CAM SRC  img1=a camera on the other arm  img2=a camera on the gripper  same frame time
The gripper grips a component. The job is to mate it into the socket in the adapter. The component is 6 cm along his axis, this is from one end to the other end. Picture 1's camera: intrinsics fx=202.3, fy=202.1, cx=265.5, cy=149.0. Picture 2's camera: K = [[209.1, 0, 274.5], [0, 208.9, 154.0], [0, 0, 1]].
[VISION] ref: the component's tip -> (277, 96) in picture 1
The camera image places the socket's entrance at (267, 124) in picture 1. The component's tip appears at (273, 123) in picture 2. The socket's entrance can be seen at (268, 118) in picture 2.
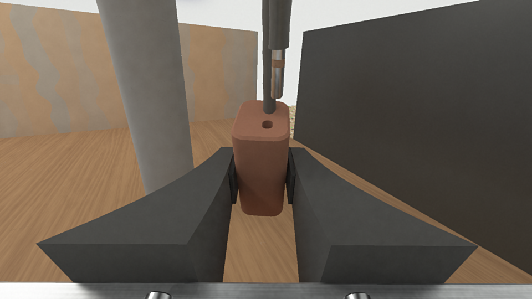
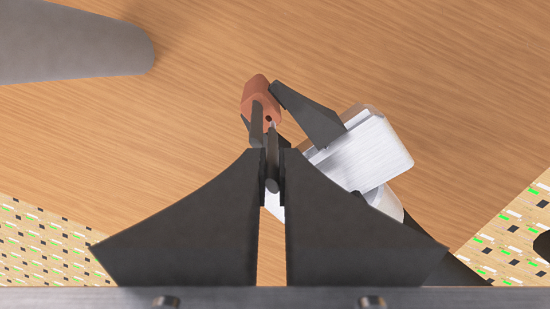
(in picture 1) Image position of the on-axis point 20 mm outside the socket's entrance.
(267, 65)
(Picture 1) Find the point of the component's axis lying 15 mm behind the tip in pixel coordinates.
(279, 42)
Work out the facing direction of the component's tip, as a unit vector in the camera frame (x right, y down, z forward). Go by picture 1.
[-0.01, 0.81, 0.58]
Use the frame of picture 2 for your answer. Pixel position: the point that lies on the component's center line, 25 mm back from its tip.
(272, 143)
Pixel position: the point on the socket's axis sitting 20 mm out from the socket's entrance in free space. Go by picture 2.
(269, 133)
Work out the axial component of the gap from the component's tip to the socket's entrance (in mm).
10.8 mm
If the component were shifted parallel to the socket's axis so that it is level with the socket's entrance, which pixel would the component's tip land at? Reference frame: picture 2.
(272, 116)
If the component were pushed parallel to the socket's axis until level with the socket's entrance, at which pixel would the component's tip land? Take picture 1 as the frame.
(275, 125)
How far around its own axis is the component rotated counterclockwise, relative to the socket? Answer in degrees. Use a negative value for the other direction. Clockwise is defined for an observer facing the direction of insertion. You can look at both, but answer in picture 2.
-14.4
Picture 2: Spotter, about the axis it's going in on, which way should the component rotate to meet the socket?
Counterclockwise
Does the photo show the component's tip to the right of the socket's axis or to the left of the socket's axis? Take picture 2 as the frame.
right
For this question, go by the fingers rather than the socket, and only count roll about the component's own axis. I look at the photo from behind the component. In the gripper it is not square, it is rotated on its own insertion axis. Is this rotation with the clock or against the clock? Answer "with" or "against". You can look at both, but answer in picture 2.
against
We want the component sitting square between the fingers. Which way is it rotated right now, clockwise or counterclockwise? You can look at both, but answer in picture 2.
Right now it's rotated counterclockwise, by 22.8°.
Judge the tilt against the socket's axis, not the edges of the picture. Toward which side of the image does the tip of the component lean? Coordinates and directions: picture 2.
Right
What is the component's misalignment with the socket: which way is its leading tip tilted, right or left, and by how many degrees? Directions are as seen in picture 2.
Right, 2.4 degrees
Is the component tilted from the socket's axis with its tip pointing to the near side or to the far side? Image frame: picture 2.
far side
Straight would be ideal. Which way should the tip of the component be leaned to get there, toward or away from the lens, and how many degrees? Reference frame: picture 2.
Toward the lens, 3.6°
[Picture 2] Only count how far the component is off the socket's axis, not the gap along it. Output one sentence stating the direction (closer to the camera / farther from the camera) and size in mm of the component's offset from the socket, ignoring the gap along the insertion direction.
The component is 1.5 mm closer to the camera.
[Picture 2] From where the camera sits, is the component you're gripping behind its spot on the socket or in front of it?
In front
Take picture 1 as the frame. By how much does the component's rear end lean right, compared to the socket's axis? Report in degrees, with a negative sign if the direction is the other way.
+0.2
